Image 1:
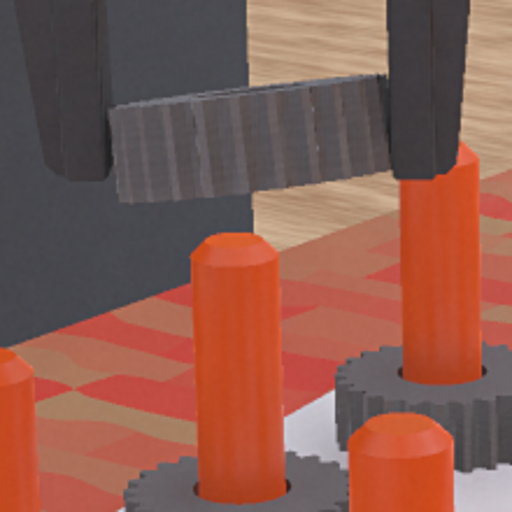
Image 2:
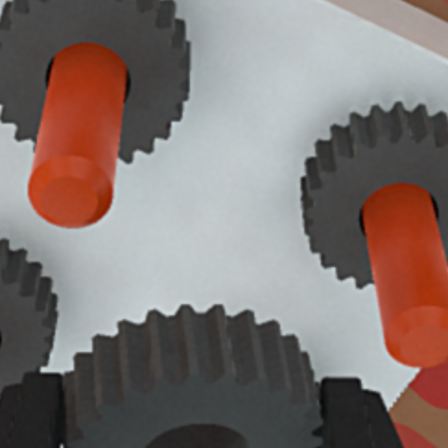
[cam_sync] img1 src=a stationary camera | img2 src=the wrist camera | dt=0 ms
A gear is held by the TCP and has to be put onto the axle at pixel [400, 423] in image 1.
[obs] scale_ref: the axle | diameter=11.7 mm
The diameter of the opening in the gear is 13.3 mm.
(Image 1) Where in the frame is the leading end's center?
[258, 184]
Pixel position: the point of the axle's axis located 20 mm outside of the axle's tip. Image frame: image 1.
[396, 250]
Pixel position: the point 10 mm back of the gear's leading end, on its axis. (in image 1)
[247, 95]
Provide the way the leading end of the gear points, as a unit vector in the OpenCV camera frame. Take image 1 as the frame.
[0.12, 0.99, 0.08]
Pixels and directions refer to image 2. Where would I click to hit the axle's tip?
[69, 200]
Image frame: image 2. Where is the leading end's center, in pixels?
[187, 389]
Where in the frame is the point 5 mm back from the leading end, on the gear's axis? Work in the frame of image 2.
[191, 420]
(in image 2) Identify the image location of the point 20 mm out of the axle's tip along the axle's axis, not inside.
[55, 288]
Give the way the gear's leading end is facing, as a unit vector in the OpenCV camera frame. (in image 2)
[-0.10, -0.74, 0.66]
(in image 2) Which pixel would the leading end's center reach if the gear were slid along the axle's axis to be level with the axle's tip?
[189, 277]
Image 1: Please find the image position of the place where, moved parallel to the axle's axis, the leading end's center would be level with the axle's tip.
[264, 388]
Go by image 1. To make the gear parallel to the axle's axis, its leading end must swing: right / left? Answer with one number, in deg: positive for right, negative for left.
-5
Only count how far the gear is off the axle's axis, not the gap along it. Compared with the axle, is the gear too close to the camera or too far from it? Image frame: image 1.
Too far
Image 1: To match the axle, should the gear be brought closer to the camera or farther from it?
Closer
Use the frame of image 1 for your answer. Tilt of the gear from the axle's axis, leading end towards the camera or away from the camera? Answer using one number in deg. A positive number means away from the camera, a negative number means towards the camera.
-11
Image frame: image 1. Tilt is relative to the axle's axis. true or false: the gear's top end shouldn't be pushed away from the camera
true
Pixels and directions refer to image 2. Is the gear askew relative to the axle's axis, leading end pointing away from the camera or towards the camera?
Towards
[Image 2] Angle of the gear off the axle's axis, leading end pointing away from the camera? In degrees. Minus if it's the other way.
-10
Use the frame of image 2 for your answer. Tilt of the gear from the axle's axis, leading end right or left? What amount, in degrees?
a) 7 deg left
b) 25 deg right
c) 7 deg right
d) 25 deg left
a
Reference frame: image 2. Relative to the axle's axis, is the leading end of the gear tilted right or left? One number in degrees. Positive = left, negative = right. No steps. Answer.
7
